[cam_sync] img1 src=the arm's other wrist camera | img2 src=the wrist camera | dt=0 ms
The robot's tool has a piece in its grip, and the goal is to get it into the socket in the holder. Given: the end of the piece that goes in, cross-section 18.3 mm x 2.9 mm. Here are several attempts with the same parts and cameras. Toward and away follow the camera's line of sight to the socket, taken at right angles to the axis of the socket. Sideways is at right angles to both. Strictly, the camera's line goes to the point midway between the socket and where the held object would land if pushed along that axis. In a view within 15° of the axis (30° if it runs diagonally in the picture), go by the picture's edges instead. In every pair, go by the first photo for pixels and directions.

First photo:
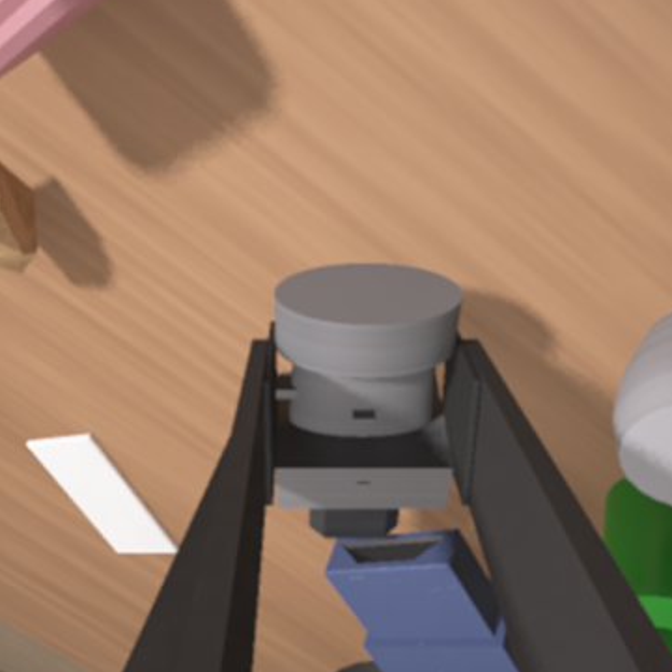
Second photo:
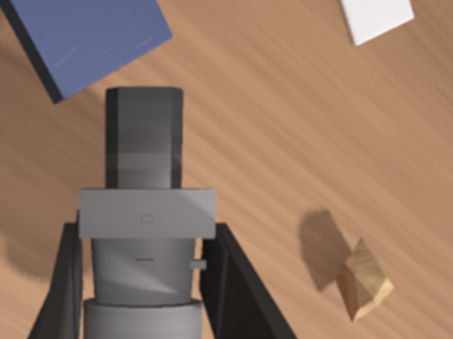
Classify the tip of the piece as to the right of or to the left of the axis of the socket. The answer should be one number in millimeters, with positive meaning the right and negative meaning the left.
-4
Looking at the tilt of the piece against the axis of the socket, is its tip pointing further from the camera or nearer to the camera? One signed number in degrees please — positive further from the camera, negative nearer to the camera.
+19.8
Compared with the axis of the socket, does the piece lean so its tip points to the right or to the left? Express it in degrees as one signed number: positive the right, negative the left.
-22.8
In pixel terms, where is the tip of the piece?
(353, 533)

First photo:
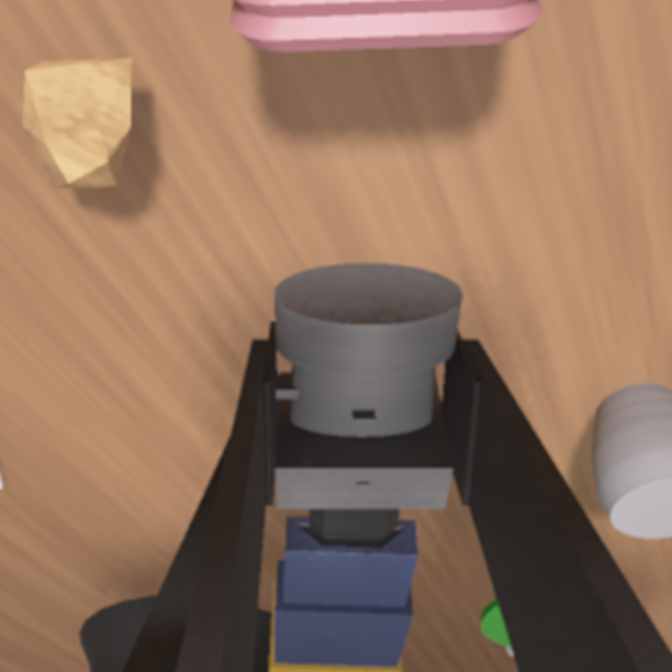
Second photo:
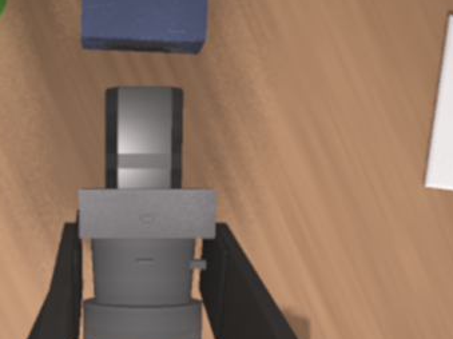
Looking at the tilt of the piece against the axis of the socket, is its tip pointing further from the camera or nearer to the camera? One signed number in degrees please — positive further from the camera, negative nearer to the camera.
-5.5
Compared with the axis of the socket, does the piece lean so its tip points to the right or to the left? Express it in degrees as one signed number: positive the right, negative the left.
+3.1
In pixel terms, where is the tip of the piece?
(353, 533)
